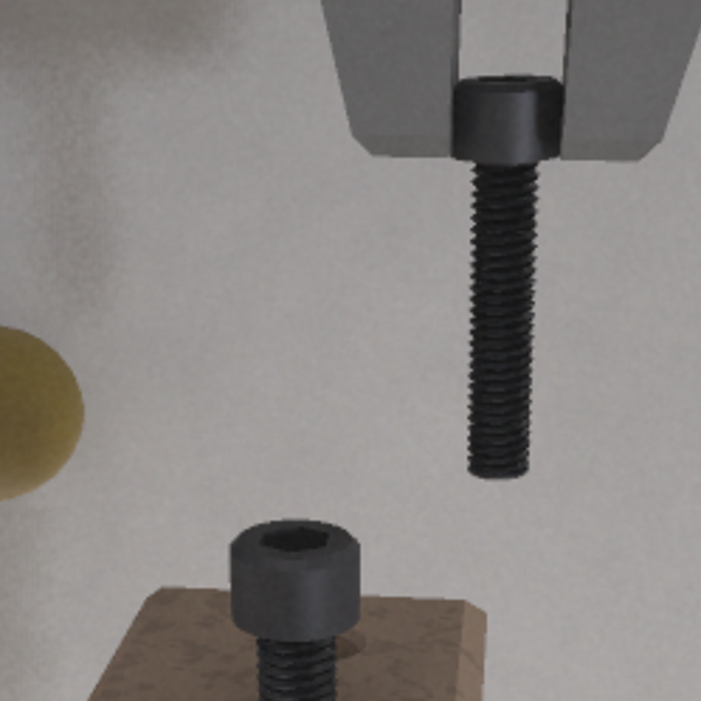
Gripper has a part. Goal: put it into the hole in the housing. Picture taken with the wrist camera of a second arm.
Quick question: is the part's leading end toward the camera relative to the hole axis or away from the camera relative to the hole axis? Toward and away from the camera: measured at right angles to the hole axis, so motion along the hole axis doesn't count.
away

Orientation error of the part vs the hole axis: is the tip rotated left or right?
right

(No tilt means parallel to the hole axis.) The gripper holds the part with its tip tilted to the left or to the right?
The tip is tilted to the right.
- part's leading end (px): [497, 471]
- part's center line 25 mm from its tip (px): [506, 119]
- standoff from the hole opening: 5.9 mm
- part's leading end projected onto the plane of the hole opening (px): [493, 543]
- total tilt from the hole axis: 2°
